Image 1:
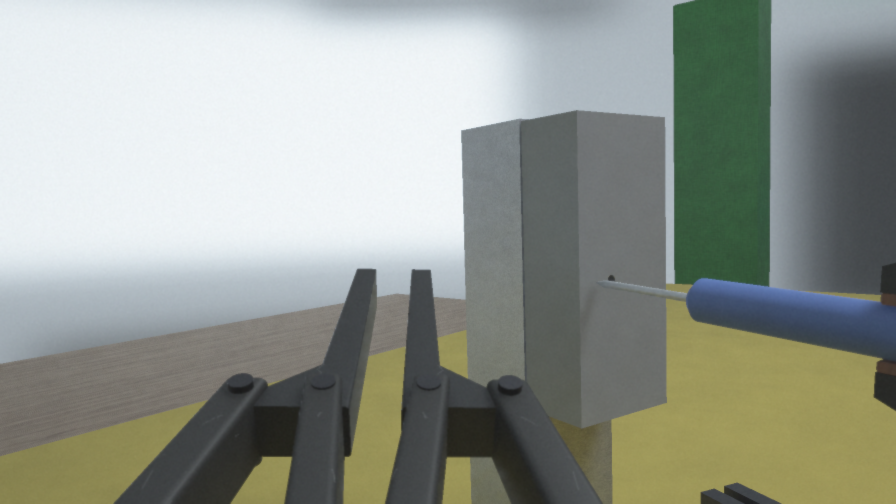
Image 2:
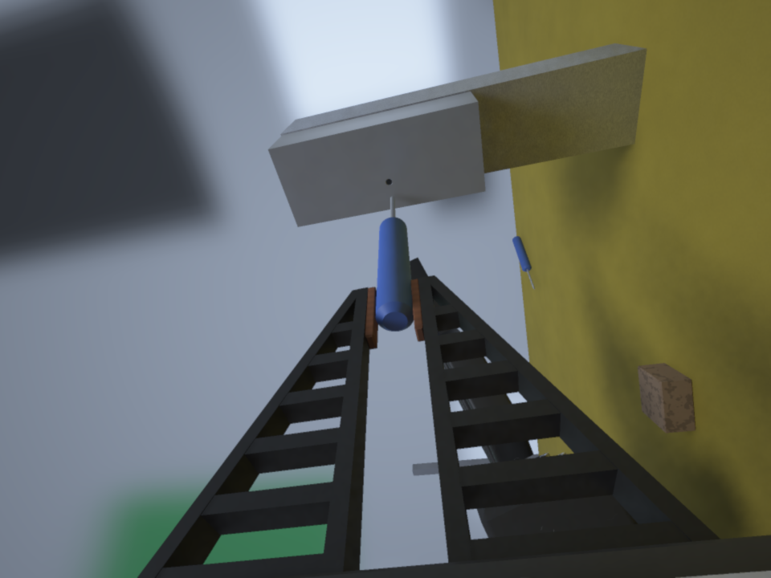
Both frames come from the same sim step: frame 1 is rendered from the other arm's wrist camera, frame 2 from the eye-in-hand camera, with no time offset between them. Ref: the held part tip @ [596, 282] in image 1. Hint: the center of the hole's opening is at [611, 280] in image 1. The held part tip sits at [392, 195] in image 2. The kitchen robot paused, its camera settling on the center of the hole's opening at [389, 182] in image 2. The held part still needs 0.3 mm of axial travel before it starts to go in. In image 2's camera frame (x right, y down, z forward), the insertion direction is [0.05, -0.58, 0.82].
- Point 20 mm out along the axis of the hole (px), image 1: [668, 286]
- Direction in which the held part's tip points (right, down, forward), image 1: [-0.55, -0.08, 0.83]
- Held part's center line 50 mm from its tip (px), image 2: [393, 249]
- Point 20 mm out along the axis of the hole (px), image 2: [387, 199]
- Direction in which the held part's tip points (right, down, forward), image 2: [0.01, -0.57, 0.82]
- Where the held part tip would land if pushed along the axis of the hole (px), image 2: [392, 195]
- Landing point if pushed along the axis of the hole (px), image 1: [595, 282]
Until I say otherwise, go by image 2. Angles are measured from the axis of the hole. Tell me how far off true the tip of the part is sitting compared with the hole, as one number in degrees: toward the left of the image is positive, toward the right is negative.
2°
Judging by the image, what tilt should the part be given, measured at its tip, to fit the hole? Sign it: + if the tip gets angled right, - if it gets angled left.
2°
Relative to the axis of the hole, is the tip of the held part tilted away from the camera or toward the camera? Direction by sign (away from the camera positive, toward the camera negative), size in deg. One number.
0
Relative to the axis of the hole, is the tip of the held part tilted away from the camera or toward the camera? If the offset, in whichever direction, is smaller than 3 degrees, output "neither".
neither
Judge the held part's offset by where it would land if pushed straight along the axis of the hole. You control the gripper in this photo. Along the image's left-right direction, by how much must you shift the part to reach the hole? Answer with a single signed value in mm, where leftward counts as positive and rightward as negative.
+2 mm
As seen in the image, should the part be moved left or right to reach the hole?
Left
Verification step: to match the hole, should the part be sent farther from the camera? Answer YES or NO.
NO
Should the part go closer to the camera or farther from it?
Closer
